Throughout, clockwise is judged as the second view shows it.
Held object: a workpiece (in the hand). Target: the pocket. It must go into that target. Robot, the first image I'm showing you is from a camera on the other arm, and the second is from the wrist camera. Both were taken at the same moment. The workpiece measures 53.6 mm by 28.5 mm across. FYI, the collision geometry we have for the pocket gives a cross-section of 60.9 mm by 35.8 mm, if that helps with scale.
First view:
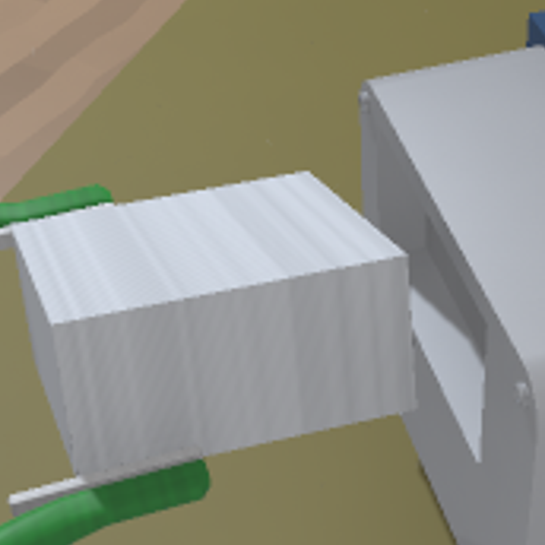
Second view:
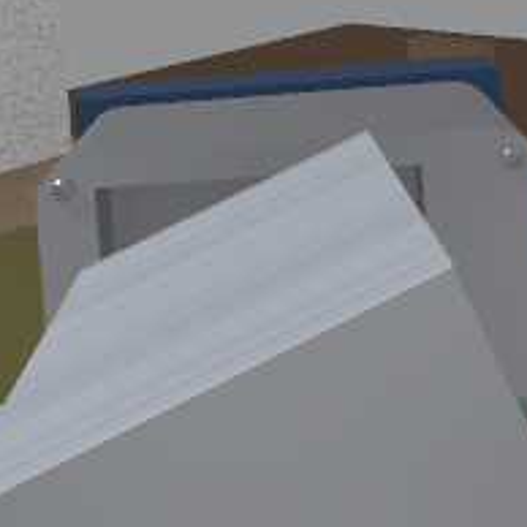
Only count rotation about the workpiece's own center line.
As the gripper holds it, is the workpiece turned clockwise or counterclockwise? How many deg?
Counterclockwise, 25°

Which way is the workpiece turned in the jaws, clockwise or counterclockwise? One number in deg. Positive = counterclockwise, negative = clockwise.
25
